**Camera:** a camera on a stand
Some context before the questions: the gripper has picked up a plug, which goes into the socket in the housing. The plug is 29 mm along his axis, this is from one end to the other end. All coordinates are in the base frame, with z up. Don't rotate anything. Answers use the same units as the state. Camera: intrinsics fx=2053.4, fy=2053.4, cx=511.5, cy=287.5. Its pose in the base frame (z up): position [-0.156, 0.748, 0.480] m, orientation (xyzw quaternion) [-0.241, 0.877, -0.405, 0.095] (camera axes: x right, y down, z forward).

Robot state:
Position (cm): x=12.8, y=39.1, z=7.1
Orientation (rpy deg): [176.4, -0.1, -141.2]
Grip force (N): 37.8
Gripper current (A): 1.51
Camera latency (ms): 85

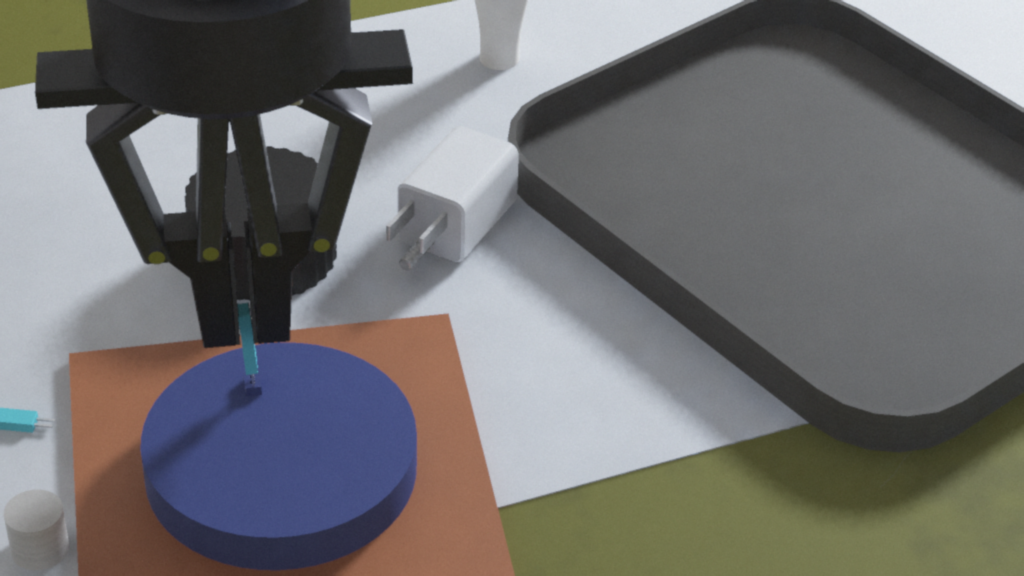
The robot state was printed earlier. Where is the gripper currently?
x=12.8, y=39.1, z=7.1
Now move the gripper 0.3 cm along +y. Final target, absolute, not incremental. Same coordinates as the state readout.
x=12.8, y=39.4, z=7.1
